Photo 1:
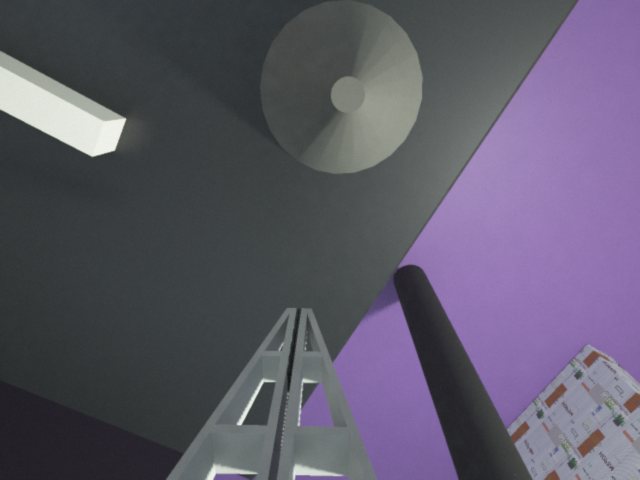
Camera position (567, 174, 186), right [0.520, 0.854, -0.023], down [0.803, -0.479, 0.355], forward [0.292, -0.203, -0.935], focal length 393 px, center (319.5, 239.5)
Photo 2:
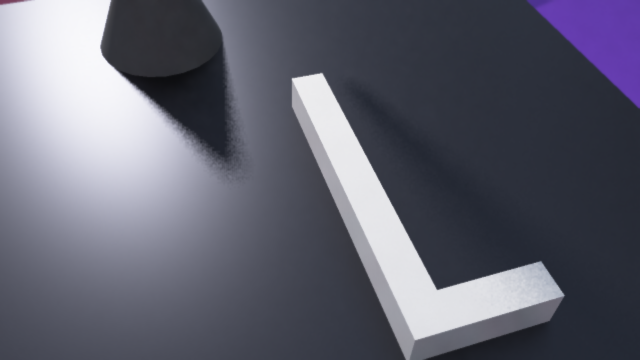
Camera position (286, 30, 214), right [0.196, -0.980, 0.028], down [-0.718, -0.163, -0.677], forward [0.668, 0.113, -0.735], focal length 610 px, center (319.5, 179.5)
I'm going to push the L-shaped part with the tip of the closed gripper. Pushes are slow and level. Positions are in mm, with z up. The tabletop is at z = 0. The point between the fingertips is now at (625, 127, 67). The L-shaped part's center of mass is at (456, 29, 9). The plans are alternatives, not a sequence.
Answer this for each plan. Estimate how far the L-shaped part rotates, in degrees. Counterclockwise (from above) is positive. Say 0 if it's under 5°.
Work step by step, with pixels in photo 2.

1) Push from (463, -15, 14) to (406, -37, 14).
Center of mass: (385, 217)
Path: (490, 215) to (553, 345)
Looking along the push, its line passes 43 mm left of the center of mass.
Pushing on the left turns it clockwise.
Answer: -15

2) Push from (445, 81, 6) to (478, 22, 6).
Center of mass: (385, 217)
Path: (264, 221) to (407, 188)
Looking along the push, its line passes 16 mm left of the center of mass.
Pushing on the left turns it clockwise.
Answer: -26

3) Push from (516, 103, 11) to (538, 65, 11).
Center of mass: (385, 217)
Path: (257, 102) to (337, 87)
Looking along the push, its line passes 89 mm left of the center of mass.
Pushing on the left turns it clockwise.
Answer: -14

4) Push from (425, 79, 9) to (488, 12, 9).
Center of mass: (385, 217)
Path: (255, 255) to (429, 173)
Looking along the push, its line passes 11 mm left of the center of mass.
Pushing on the left turns it clockwise.
Answer: -33

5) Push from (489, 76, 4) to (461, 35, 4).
Center of mass: (385, 217)
Path: (296, 157) to (372, 214)
Looking along the push, its line passes 1 mm left of the center of mass.
The fingertip meets that side 63° from head-on, so it slides along it, and the force ends up left of the center of mass.
That turns it clockwise.
Answer: -11
